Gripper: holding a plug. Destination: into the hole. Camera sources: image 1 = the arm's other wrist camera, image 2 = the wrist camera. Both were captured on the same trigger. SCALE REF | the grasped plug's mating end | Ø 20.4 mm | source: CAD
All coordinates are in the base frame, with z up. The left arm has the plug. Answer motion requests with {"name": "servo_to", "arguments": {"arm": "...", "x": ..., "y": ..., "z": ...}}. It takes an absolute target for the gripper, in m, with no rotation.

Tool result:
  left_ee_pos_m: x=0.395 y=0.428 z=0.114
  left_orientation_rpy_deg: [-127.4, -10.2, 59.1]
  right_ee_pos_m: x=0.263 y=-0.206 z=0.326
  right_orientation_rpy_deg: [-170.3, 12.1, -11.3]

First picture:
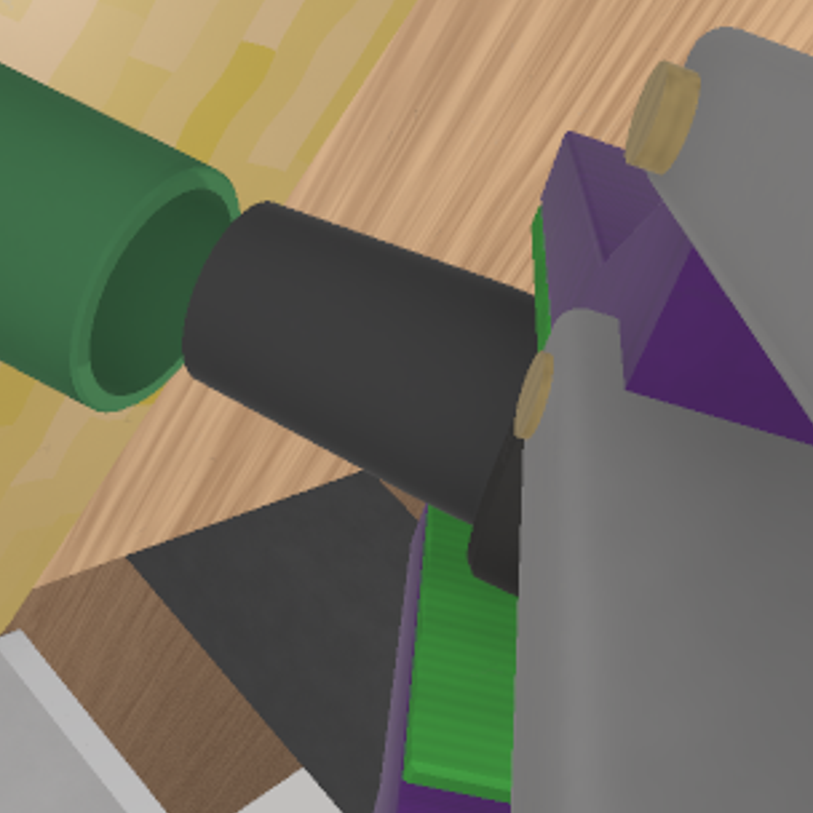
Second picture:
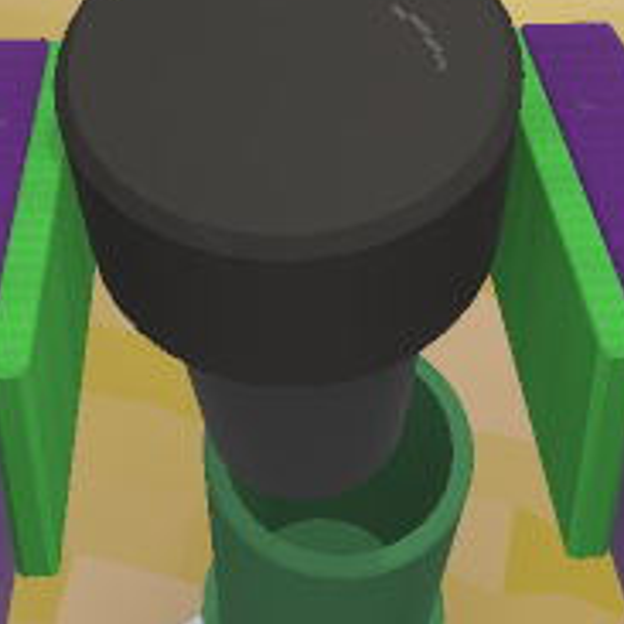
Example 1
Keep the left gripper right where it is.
{"name": "servo_to", "arguments": {"arm": "left", "x": 0.395, "y": 0.428, "z": 0.114}}
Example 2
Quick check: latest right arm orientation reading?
[-170.3, 12.1, -11.3]
